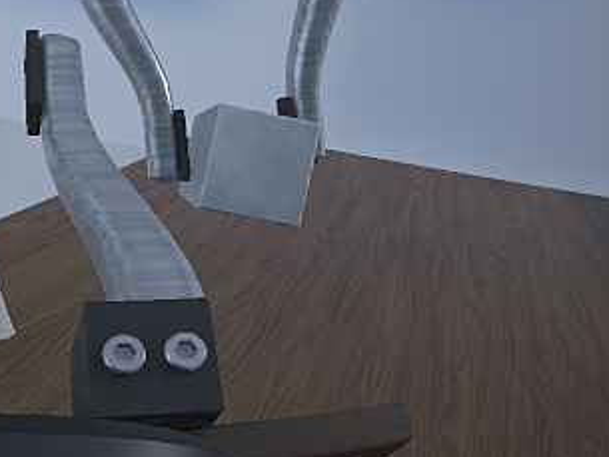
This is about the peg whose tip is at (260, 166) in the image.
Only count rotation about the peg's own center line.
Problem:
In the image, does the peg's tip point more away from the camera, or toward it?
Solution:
toward

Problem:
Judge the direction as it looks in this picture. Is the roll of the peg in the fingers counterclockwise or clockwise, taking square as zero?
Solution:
clockwise
